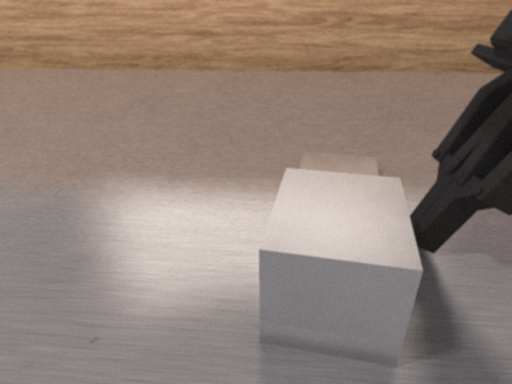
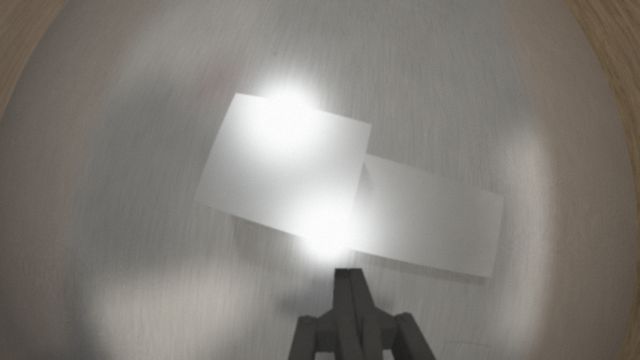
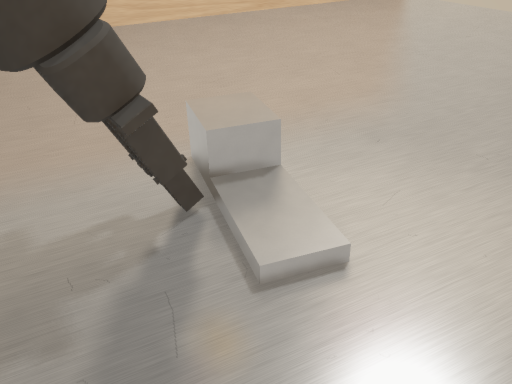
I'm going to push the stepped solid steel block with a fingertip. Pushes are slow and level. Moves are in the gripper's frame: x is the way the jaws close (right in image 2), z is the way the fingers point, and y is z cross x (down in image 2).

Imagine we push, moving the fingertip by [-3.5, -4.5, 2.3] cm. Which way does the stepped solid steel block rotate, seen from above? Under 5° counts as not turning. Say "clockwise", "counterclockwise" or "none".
clockwise

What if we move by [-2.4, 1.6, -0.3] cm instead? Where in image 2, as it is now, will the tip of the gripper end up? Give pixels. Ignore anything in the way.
[303, 302]
